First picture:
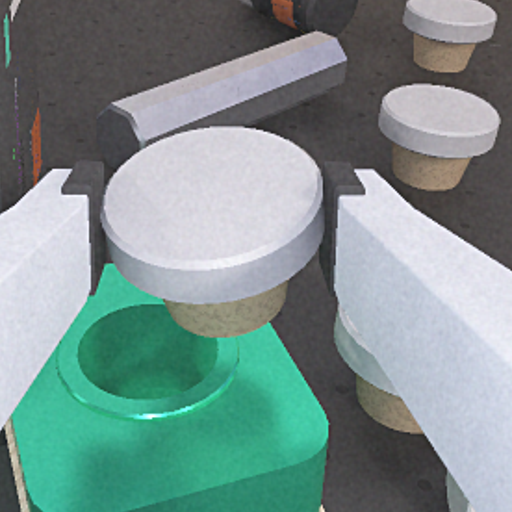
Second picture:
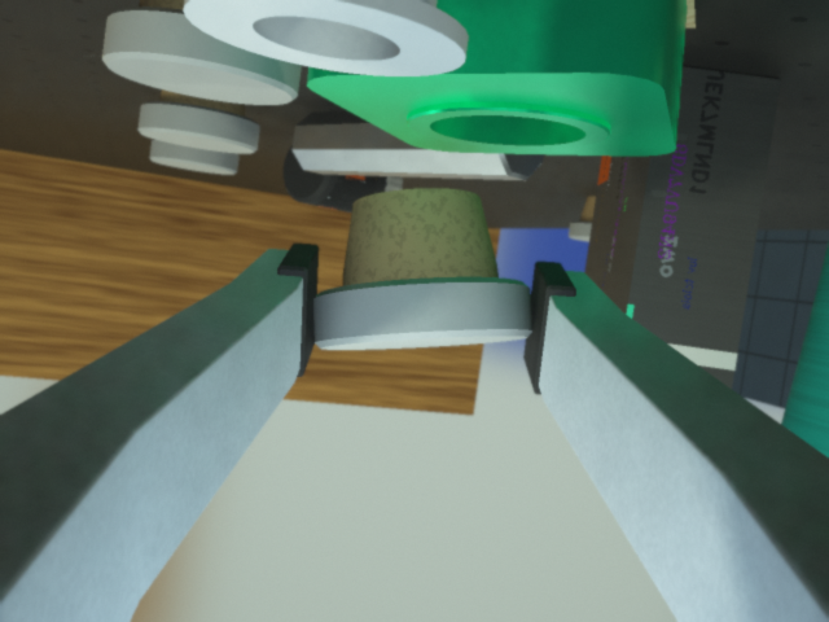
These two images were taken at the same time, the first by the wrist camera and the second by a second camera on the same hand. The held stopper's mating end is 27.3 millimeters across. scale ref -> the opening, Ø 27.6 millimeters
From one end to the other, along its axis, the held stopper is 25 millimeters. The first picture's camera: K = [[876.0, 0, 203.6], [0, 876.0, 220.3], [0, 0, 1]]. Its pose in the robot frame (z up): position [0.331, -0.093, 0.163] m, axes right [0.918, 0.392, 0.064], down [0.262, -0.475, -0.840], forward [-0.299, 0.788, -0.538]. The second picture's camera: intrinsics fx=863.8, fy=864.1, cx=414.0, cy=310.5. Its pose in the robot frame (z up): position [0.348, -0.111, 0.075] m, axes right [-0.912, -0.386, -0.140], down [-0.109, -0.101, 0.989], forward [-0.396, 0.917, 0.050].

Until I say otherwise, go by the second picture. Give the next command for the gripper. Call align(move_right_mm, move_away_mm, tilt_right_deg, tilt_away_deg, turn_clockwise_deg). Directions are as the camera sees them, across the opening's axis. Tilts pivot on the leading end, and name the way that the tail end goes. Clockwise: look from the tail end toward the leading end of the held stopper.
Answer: align(15.1, 0.1, -7, 6, 0)
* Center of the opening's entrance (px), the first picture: [148, 348]
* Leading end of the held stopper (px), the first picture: [226, 292]
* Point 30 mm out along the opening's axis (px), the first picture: [141, 221]
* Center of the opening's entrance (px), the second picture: [507, 131]
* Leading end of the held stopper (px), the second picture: [416, 202]
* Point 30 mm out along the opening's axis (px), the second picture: [494, 300]
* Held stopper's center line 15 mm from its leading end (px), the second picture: [420, 286]
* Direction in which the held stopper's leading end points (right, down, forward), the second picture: [-0.05, -1.00, 0.08]
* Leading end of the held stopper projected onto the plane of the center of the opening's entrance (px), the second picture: [422, 126]
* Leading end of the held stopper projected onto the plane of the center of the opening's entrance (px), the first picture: [225, 346]
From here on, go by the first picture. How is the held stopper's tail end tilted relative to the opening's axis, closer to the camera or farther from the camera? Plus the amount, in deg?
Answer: 6° closer
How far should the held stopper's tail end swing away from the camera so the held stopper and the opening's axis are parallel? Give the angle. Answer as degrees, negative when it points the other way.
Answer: 6
